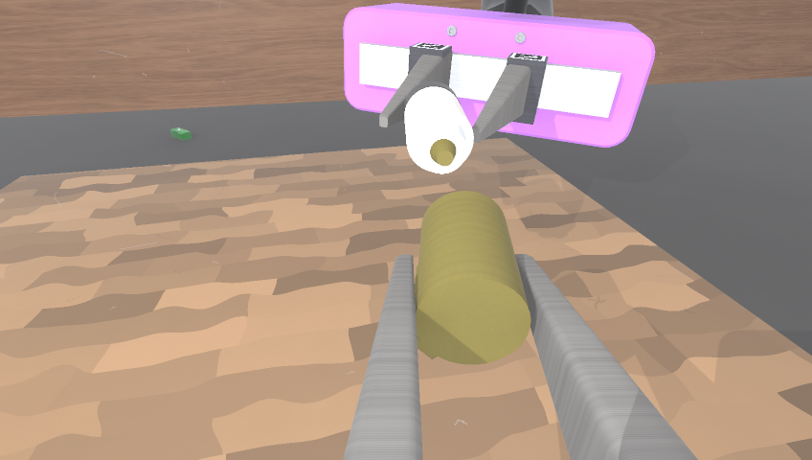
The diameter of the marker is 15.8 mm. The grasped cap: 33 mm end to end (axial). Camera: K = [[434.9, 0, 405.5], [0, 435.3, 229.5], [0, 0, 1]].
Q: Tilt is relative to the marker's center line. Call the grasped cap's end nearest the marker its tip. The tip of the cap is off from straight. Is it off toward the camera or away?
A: away

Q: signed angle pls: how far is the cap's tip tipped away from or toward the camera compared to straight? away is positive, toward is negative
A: +1.8°

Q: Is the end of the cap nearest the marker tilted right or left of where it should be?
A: right

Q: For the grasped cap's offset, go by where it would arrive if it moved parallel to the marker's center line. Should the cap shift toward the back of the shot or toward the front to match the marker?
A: Toward the front
